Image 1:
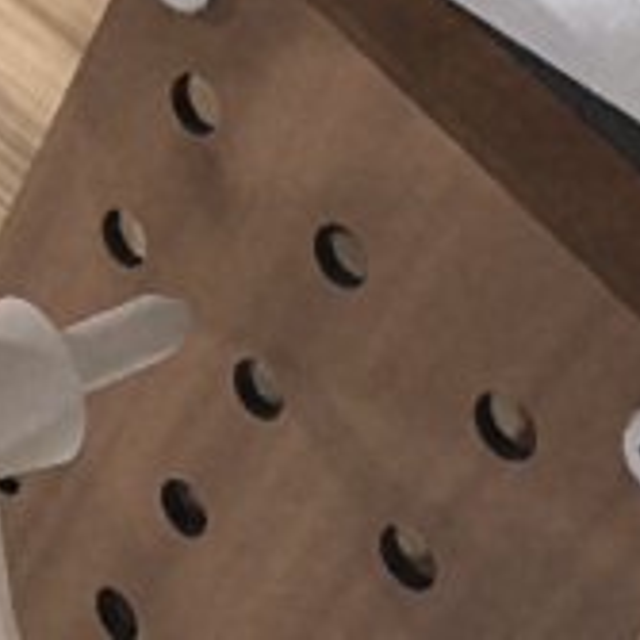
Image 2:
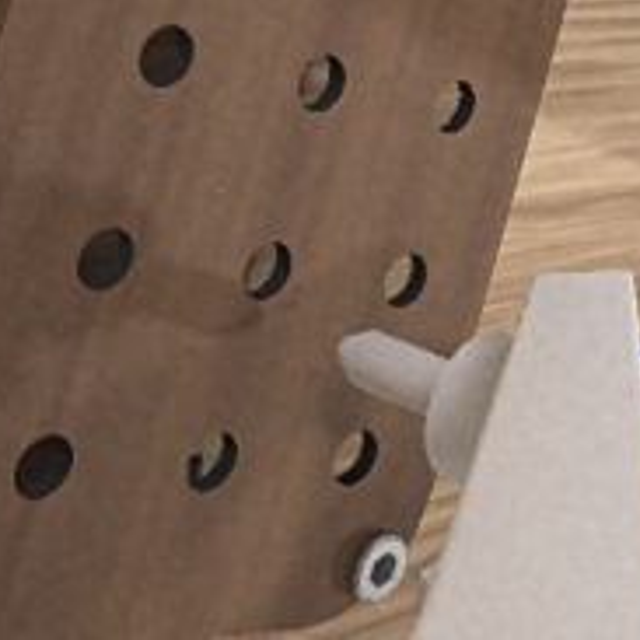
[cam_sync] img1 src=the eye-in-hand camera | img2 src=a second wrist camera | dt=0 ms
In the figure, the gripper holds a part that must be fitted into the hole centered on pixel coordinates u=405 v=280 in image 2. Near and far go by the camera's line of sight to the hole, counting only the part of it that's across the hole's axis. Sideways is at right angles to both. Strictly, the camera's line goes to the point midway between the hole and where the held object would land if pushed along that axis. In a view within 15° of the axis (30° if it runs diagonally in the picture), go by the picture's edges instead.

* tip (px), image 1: [183, 314]
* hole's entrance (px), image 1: [123, 238]
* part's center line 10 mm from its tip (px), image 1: [84, 357]
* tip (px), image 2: [345, 349]
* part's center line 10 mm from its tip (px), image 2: [431, 385]
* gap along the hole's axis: 5 mm
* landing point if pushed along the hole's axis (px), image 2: [308, 329]
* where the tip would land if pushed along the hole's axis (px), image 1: [225, 290]
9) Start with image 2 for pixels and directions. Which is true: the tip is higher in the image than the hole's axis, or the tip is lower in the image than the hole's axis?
lower
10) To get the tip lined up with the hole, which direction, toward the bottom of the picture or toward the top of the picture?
up
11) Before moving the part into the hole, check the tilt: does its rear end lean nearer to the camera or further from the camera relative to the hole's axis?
further
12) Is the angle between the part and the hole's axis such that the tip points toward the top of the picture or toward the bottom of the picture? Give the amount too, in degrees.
3° down
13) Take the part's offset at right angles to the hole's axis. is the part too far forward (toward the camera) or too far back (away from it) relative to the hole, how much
too far forward, 8 mm
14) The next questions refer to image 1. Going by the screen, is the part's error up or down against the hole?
The error is down on the screen.
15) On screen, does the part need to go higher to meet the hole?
Yes
